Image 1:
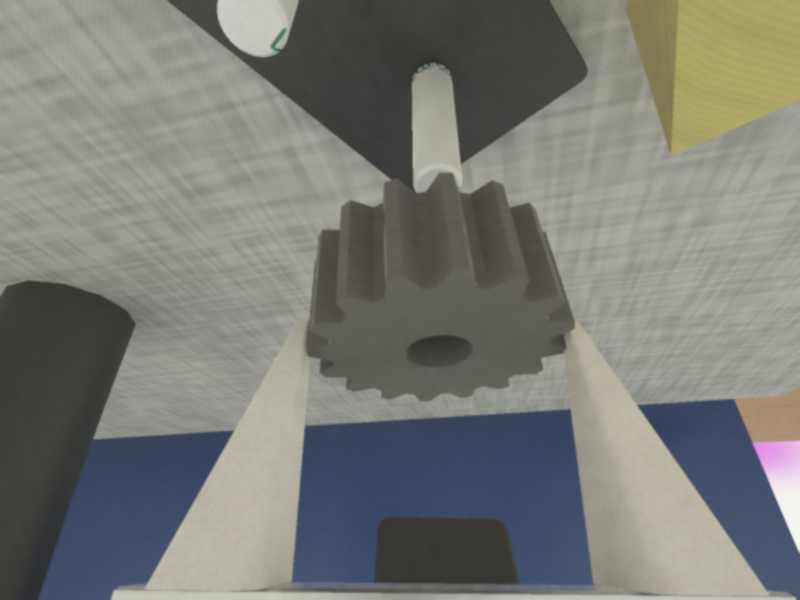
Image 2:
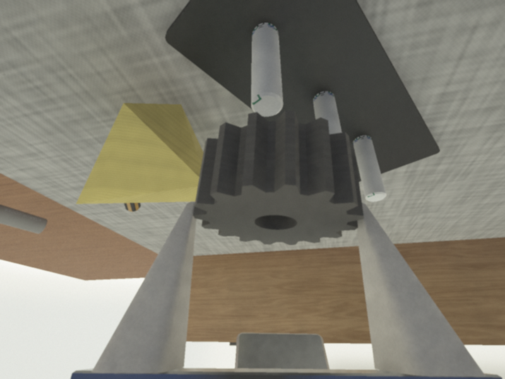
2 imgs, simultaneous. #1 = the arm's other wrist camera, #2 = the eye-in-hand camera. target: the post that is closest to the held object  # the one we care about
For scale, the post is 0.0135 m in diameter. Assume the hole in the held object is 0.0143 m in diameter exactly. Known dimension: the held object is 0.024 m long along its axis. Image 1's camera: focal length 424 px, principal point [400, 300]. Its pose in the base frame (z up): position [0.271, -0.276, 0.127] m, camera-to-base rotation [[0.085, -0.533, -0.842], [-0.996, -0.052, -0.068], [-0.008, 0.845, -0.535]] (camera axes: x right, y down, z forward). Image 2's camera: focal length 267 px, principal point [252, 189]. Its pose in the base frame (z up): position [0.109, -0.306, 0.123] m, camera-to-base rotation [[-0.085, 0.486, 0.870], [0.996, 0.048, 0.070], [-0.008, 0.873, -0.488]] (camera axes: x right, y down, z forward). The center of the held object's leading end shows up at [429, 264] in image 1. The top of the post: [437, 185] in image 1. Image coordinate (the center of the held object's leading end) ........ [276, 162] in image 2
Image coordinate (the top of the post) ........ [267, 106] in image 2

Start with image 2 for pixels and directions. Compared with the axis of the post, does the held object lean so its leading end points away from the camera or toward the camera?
toward

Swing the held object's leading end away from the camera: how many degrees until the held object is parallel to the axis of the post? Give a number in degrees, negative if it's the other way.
+2.2

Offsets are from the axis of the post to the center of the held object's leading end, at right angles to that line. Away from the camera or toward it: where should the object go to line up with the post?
Toward it

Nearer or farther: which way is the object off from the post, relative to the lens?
Farther

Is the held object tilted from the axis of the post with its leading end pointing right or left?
right
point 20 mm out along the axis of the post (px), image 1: [441, 240]
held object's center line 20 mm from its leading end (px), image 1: [437, 337]
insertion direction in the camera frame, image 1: [0.01, -0.84, 0.54]
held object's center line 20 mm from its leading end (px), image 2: [275, 212]
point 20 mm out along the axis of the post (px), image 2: [268, 144]
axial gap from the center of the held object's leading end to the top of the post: 28.1 mm
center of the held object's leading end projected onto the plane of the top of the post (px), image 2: [274, 107]
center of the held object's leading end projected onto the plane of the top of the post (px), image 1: [426, 183]

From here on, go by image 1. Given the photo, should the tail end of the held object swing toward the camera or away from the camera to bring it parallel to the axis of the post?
away

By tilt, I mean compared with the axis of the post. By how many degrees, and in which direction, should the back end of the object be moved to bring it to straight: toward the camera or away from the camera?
2.1°, away from the camera
